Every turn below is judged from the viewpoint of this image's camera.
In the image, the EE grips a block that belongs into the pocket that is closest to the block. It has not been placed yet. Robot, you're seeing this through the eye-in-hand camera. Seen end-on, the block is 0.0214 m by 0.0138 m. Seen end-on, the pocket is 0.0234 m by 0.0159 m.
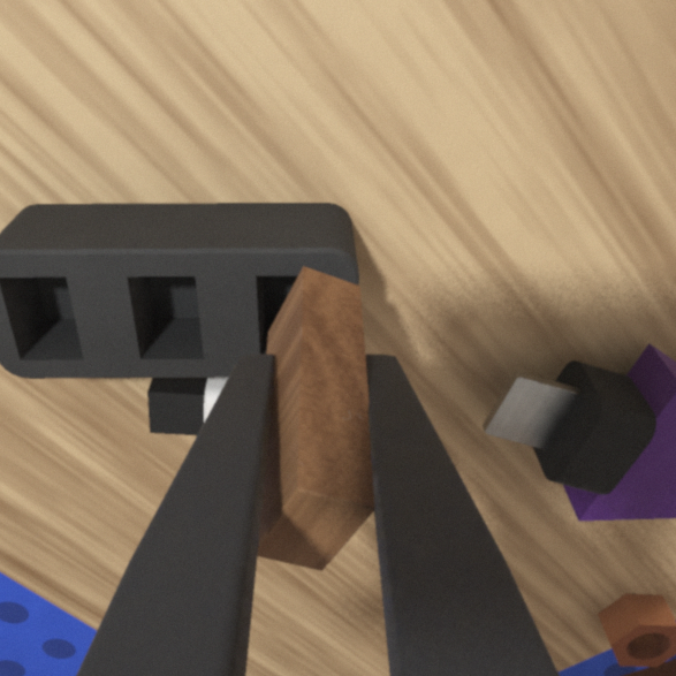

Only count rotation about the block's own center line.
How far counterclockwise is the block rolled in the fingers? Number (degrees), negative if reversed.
-23.7
